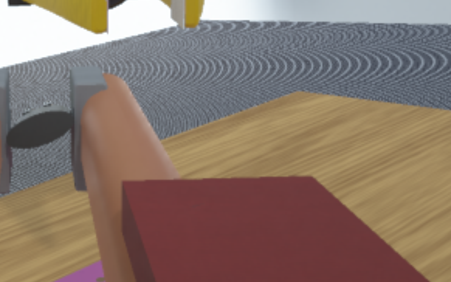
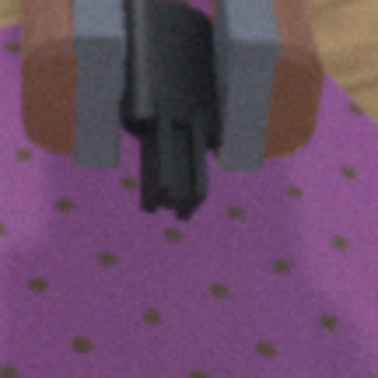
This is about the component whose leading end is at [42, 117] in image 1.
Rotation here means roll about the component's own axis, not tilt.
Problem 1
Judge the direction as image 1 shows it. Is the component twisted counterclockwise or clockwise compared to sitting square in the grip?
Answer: Counterclockwise
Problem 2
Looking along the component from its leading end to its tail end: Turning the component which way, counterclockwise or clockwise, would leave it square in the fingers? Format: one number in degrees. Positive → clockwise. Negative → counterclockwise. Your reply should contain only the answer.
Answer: -18.5
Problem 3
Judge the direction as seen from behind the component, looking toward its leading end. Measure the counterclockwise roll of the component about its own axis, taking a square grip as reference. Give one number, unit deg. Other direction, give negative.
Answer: 18.5
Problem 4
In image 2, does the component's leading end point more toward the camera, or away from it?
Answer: Toward
